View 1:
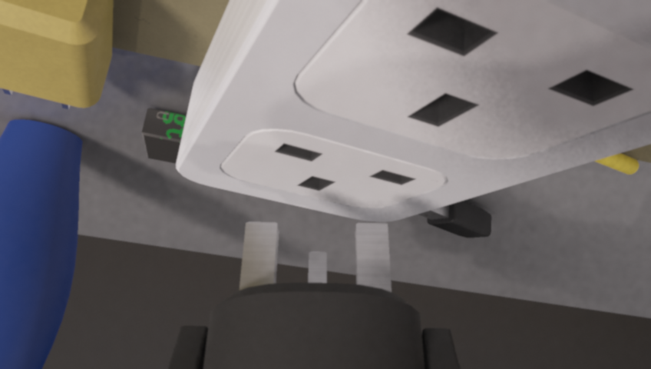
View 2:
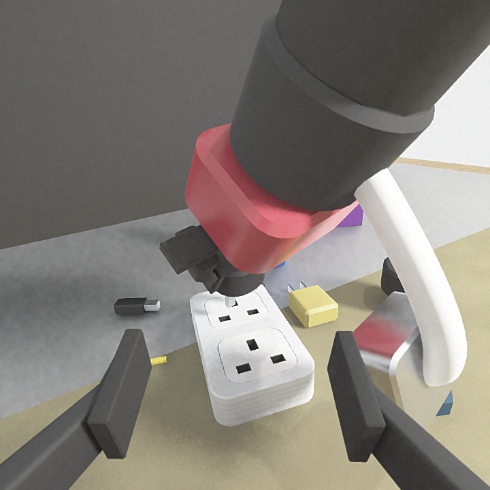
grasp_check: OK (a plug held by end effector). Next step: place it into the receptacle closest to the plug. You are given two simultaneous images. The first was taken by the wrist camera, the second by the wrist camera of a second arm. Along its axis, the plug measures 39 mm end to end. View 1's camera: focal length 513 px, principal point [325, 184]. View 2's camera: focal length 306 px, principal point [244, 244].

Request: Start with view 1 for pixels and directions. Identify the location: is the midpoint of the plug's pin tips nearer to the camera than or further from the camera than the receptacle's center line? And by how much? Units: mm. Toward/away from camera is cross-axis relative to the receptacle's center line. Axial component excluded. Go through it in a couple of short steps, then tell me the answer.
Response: View 1: leading end at [317, 244], receptacle at [328, 176]
View 2: leading end at [233, 290], receptacle at [235, 308]
Let g be the gap along the axis, d the offset away from view 1's camera, and s the offset to the right in view 1
s ≈ -0.5 mm
In view 1 it looks 15.1 mm out along the axis: 0.95 g + 0.31 d = 15.1
In view 2 it looks -0.3 mm across the axis (right is positive): -0.56 d - 0.83 s = -0.3
Solving: g = 15.5 mm, d = 1.3 mm
Final answer: further, 1.3 mm
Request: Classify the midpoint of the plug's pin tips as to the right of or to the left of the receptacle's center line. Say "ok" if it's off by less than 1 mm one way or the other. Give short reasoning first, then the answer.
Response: Leading end at [317, 244], receptacle at [328, 176]
Gap along the axis ≈ 15.4 mm
Pushed straight in, it lands at [326, 177]
Its miss has a component of 2.3 px to the left
Scale that way ≈ 4.41 px/mm
Offset = 2.3 / 4.41 = 0.5 mm
Final answer: ok
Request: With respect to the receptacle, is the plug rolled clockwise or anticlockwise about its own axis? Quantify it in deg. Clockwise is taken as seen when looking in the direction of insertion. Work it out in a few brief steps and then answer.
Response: Across its leading end, its midline runs from [253, 243] to [382, 244]
Matched to the receptacle, that would run from [255, 232] to [374, 255]
So it's rolled about 25° anticlockwise
Final answer: anticlockwise, 25°
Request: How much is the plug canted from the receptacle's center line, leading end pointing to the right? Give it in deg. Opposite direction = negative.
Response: -6
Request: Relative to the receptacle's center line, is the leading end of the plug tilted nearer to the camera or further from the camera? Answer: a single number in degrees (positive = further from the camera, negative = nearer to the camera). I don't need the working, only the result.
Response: 13
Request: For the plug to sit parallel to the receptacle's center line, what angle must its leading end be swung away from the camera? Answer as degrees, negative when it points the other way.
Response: -13
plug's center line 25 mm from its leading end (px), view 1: [315, 363]
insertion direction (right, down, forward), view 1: [0.12, -0.95, 0.29]
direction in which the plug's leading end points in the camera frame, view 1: [0.01, -0.86, 0.50]
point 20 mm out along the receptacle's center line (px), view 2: [233, 286]
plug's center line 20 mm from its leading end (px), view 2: [233, 271]
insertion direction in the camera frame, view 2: [0.06, 0.91, 0.42]
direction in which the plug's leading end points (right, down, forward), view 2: [-0.01, 0.78, 0.63]
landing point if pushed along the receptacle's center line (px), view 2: [235, 307]
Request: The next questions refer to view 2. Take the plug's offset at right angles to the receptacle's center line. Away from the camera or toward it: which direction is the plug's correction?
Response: Toward the camera.
